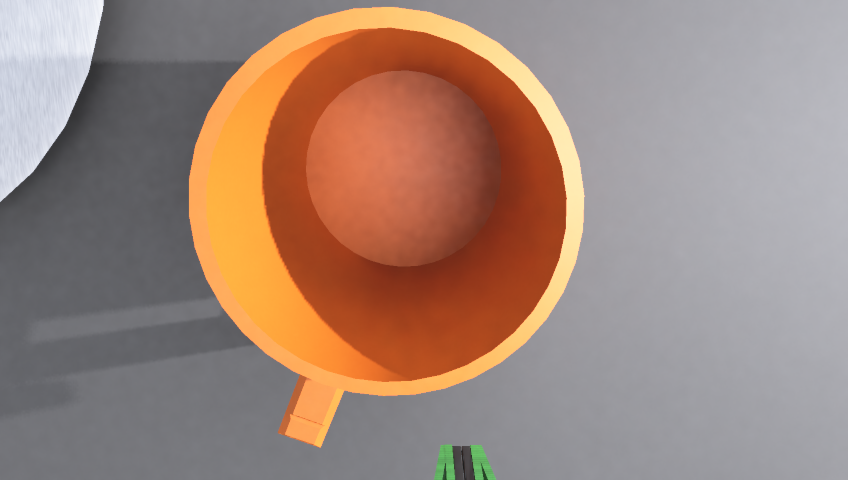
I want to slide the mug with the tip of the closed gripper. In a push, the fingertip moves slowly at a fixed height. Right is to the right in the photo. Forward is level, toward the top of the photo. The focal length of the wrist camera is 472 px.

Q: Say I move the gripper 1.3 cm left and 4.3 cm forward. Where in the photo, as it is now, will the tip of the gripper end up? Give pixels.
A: (406, 301)

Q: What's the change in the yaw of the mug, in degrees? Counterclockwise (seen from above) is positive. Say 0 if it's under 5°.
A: 0

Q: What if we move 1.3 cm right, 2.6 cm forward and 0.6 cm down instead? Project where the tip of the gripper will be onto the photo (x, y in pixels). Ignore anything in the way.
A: (513, 355)

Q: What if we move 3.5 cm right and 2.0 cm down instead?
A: (574, 411)

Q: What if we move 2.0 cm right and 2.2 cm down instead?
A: (521, 407)

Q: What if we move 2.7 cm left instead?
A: (355, 459)

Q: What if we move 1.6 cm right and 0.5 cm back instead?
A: (523, 477)

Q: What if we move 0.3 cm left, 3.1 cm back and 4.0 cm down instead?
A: (442, 453)
